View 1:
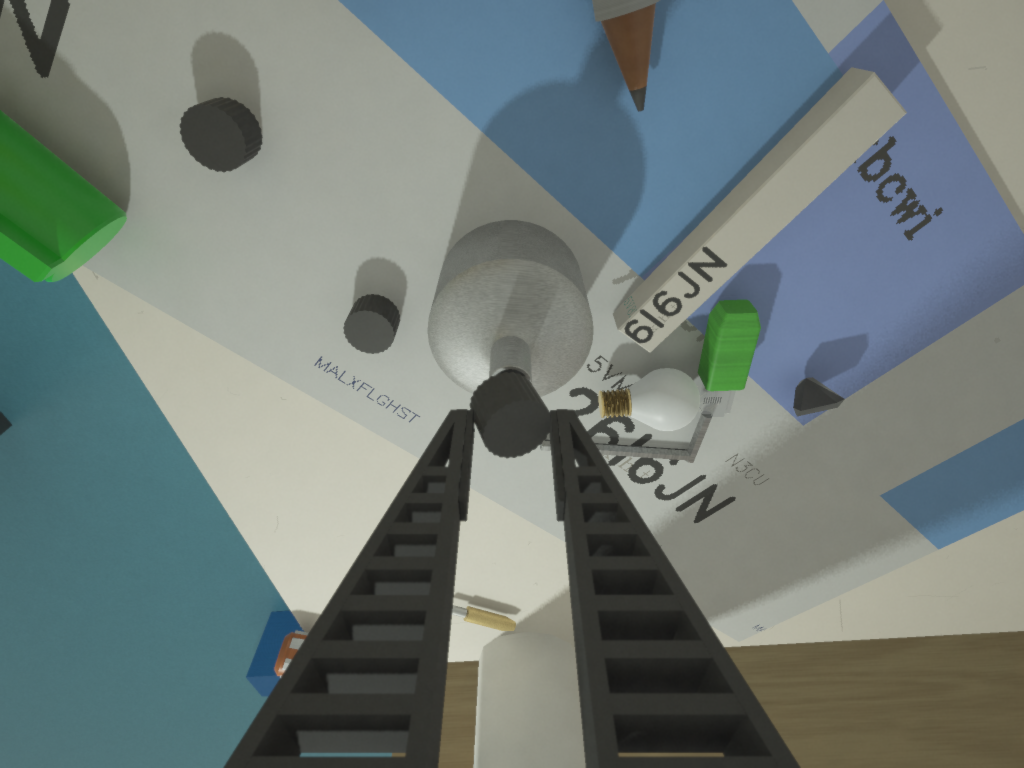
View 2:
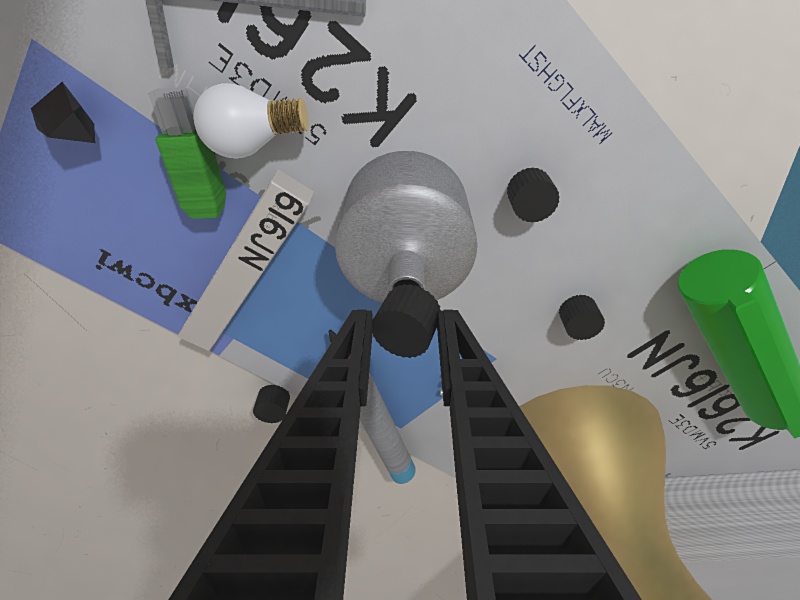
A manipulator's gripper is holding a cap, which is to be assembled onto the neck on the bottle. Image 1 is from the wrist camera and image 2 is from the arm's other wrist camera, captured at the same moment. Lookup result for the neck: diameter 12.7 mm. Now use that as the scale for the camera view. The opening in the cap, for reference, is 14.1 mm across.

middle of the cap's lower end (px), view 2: (413, 308)
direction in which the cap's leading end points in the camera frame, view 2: [0.32, -0.58, 0.75]
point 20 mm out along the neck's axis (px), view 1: (510, 429)
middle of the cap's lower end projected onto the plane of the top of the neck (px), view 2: (412, 292)
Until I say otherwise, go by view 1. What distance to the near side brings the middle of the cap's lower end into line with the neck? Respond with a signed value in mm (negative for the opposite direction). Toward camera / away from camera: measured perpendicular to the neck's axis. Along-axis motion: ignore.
0
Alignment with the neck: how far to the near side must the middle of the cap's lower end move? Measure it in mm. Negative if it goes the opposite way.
0
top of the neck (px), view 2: (406, 291)
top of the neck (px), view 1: (510, 383)
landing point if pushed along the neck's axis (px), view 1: (502, 382)
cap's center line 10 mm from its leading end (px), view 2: (403, 328)
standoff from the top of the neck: 8 mm
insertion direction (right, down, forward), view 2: [0.00, -0.59, 0.81]
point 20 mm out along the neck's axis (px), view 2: (406, 331)
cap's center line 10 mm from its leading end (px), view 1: (513, 422)
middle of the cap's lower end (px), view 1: (502, 401)
